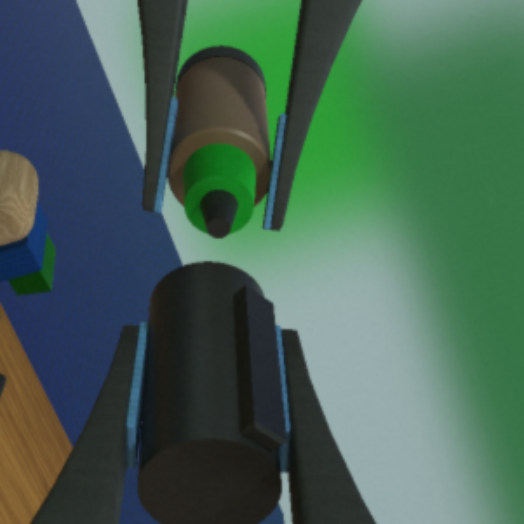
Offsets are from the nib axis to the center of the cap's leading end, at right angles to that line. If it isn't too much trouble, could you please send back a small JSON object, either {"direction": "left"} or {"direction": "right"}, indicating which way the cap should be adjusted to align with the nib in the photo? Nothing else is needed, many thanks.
{"direction": "right"}

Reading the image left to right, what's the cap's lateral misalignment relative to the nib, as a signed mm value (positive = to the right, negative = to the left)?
-1.5 mm

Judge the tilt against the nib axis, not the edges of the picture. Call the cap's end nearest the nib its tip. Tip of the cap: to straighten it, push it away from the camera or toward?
Away

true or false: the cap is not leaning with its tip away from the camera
true

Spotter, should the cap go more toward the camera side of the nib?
No

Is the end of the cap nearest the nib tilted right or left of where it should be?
left
